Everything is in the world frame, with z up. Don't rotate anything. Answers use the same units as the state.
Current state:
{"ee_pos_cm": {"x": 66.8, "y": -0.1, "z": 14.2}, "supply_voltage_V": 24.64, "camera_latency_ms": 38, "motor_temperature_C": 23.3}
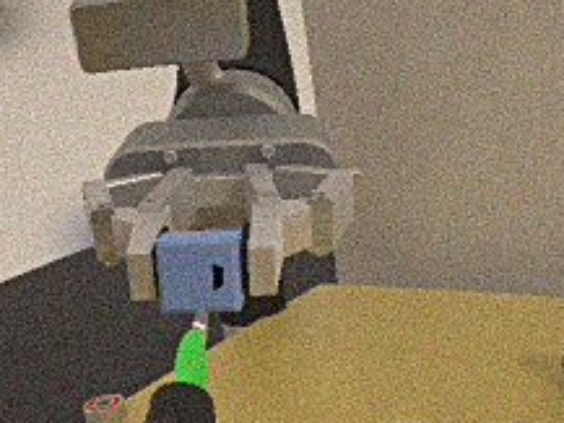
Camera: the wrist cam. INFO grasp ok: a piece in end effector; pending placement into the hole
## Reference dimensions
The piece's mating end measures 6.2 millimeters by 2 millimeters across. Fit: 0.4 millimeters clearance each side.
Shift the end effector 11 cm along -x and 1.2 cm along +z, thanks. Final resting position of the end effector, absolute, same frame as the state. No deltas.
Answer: {"x": 55.8, "y": -0.1, "z": 15.4}
